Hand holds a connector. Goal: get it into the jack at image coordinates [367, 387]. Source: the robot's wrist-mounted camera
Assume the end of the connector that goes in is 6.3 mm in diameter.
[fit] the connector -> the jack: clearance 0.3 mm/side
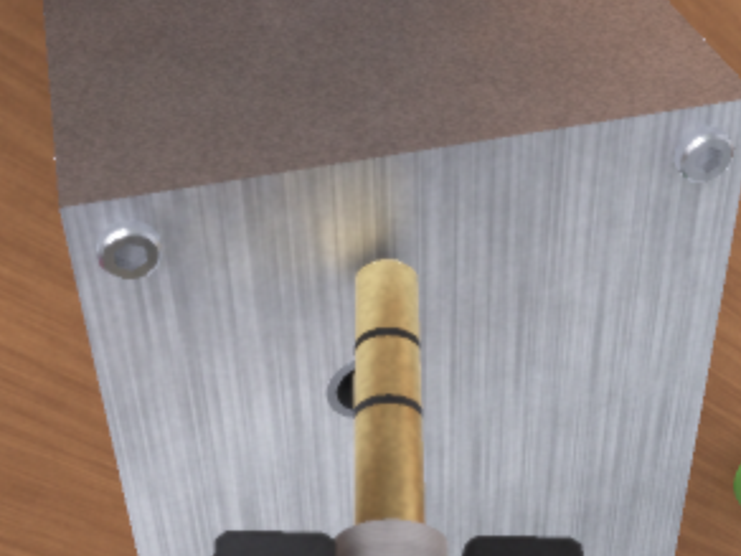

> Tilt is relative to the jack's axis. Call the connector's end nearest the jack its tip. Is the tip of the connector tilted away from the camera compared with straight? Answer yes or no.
no
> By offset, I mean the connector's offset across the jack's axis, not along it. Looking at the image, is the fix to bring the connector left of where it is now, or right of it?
The fix is to bring it left.
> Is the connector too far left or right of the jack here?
right
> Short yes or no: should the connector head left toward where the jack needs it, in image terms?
Yes
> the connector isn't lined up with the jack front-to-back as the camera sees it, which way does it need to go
back, away from the camera
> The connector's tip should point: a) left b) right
a
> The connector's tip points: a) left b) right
b
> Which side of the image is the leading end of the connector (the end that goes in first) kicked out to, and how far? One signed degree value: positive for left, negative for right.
-16°
